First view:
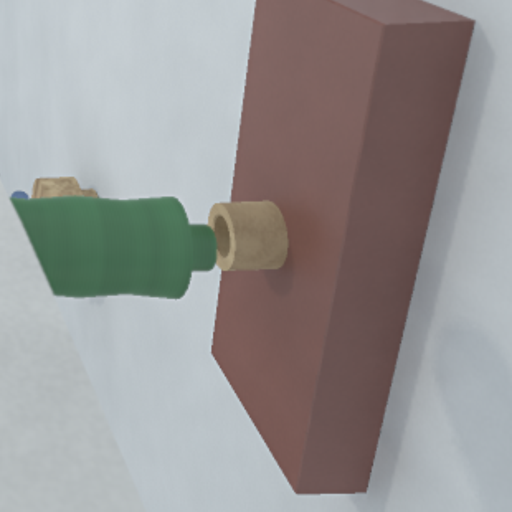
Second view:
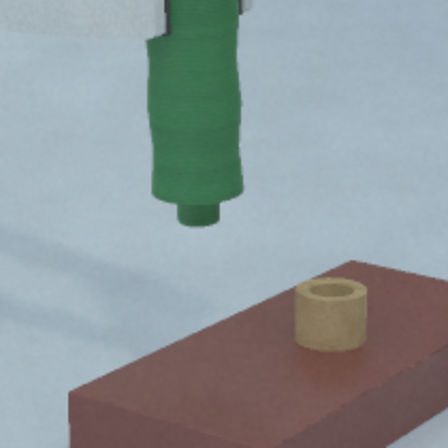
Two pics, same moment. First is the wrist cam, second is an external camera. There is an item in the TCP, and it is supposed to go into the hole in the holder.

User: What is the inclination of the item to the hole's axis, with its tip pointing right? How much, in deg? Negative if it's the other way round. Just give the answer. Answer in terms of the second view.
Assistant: 2

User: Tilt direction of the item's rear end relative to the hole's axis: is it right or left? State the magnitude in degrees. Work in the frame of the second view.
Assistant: left, 2°

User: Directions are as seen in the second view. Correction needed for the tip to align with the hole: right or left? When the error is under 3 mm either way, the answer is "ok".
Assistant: right

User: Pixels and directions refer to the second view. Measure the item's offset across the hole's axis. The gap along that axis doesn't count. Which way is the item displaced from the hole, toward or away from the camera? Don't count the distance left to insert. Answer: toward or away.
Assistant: away

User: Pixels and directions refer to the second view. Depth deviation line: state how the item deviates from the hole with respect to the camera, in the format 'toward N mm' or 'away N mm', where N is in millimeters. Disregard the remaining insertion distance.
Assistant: away 3.2 mm

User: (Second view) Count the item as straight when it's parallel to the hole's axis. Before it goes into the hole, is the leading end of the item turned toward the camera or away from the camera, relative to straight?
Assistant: away

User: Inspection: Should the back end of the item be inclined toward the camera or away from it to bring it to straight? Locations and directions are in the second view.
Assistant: The back end should be inclined 3° away from the camera.
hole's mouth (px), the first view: (220, 236)
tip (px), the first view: (207, 247)
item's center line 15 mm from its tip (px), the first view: (119, 246)
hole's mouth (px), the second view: (331, 289)
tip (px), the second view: (198, 220)
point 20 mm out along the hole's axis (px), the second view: (334, 185)
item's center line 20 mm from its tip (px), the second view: (194, 116)
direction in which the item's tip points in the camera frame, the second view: [0.03, 0.90, 0.43]
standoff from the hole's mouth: 12.2 mm
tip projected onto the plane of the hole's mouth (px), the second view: (199, 282)
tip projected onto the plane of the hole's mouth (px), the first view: (280, 245)
